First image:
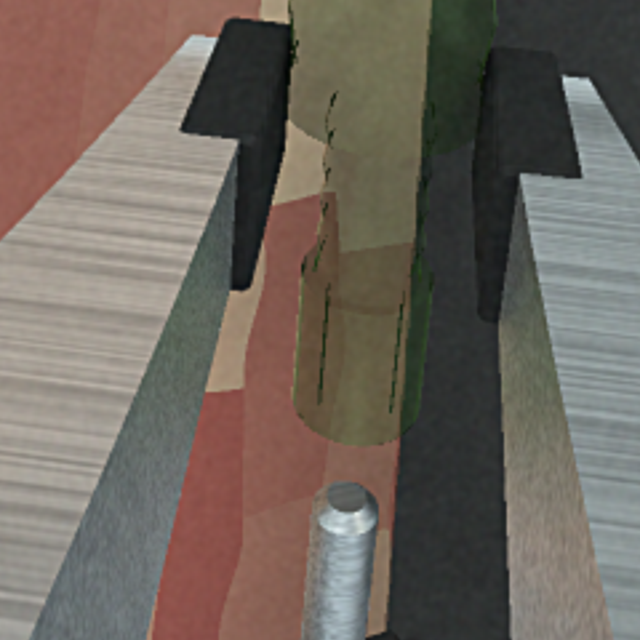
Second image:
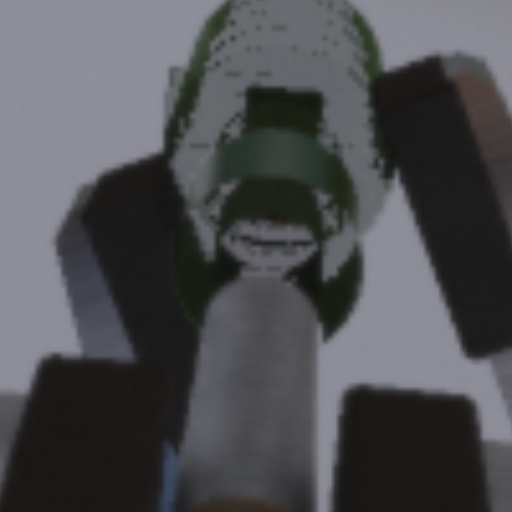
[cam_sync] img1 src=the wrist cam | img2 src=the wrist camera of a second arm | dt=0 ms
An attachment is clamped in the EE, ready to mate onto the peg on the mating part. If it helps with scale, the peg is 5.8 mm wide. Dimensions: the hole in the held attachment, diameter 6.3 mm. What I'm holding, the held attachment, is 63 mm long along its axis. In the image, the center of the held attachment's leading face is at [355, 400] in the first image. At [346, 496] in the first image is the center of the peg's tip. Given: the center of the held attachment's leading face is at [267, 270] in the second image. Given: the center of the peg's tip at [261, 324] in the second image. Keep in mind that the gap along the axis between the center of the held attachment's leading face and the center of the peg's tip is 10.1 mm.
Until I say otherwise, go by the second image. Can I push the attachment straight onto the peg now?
Yes. It's lined up and straight, so push it straight on.
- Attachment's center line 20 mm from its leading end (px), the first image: [375, 191]
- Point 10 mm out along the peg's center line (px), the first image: [355, 401]
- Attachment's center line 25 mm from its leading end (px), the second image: [277, 169]
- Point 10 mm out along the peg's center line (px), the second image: [266, 271]
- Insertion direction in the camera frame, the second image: [-0.10, 0.19, -0.98]
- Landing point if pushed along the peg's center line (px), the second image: [262, 323]
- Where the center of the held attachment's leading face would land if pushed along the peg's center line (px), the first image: [346, 496]
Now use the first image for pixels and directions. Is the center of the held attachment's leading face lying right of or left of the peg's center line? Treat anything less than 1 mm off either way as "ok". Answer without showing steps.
ok
